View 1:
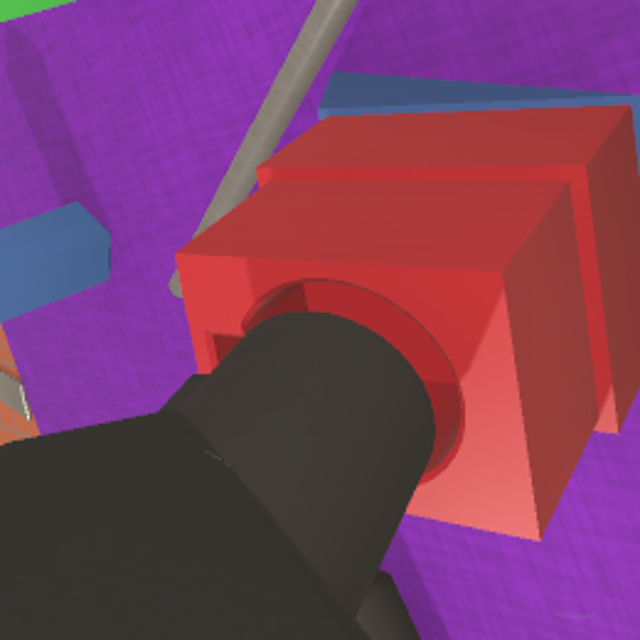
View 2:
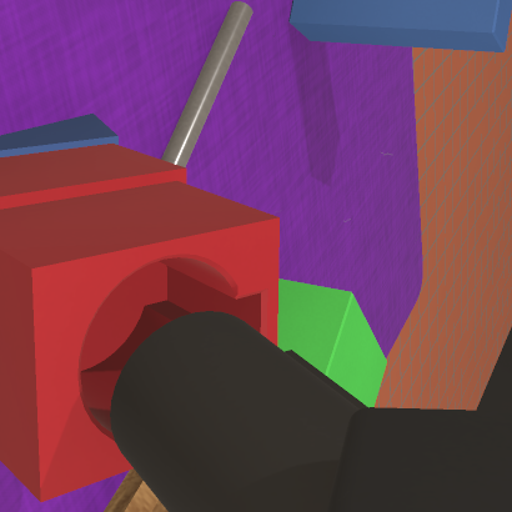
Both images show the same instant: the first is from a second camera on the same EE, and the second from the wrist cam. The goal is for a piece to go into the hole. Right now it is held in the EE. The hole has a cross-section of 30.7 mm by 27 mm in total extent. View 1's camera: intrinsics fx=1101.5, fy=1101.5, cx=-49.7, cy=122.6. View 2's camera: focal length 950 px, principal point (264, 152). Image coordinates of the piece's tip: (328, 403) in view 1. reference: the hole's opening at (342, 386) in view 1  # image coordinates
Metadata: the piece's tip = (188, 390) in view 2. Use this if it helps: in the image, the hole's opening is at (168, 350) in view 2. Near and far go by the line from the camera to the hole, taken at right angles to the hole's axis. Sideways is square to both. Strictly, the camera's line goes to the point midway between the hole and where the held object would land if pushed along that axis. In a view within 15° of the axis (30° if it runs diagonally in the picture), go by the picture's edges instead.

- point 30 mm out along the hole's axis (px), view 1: (226, 522)
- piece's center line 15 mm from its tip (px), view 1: (285, 467)
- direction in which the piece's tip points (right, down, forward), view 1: [0.57, -0.24, 0.79]
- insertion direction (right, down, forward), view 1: [0.65, -0.30, 0.70]
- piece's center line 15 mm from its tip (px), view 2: (244, 444)
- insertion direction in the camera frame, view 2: [-0.62, -0.17, 0.77]
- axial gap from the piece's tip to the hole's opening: 8 mm
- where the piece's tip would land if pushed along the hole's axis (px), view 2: (156, 369)
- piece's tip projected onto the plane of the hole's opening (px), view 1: (355, 371)

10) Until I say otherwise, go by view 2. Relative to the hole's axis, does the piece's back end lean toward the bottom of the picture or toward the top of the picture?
down

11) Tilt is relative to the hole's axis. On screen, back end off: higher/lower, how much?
Lower, 7°

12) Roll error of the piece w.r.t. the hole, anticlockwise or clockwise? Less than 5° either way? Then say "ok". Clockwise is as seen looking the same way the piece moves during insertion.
ok

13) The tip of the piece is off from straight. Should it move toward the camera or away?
toward

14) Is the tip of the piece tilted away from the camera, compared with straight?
Yes

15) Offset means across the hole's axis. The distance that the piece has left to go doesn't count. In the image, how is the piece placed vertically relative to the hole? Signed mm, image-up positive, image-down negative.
-3 mm

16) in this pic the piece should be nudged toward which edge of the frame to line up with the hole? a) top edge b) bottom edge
a

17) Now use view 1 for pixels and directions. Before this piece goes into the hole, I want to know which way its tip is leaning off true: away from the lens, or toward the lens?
Away from the lens

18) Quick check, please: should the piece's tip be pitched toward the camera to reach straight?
Yes
